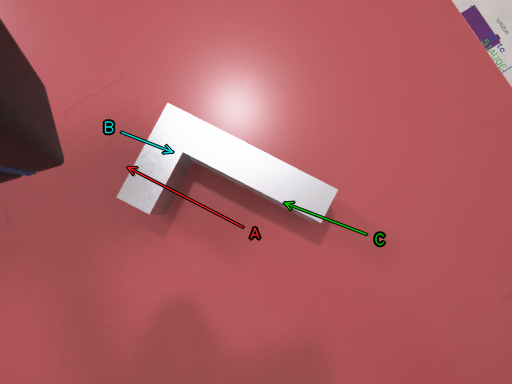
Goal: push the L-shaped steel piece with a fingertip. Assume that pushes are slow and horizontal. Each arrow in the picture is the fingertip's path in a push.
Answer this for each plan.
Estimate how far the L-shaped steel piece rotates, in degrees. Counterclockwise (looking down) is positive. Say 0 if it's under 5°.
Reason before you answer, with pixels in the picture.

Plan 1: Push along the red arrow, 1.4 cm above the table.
Center of mass: [221, 169]
Path: [243, 227] to [128, 167]
Looking along the push, its line passes 2.2 cm left of the center of mass.
Pushing on the left turns it clockwise.
Answer: -31
